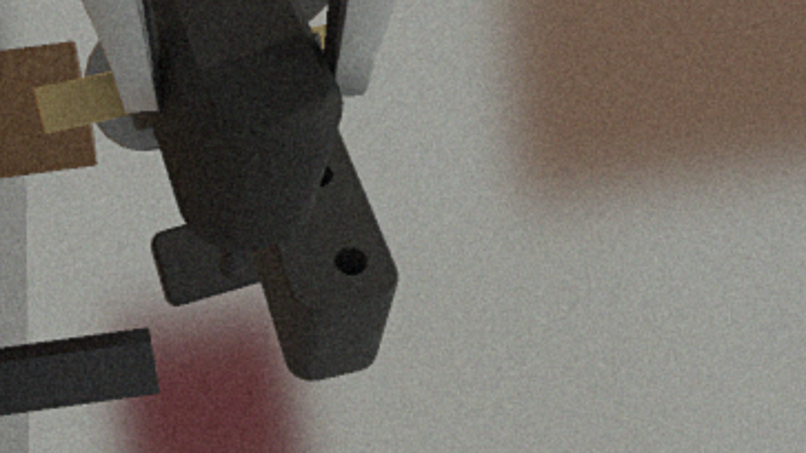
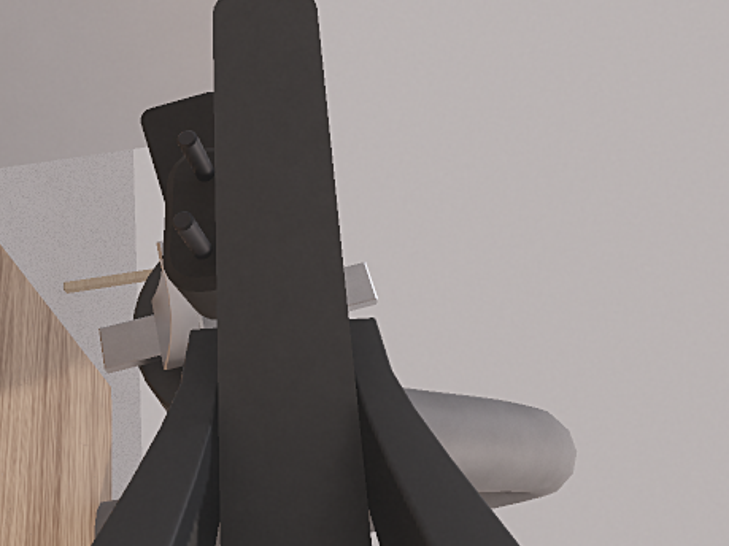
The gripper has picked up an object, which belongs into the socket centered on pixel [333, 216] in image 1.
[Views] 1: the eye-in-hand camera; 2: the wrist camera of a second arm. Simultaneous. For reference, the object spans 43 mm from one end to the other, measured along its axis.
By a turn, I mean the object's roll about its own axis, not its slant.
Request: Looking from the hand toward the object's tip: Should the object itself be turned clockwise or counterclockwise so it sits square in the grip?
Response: clockwise
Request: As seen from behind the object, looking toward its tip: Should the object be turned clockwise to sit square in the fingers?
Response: yes
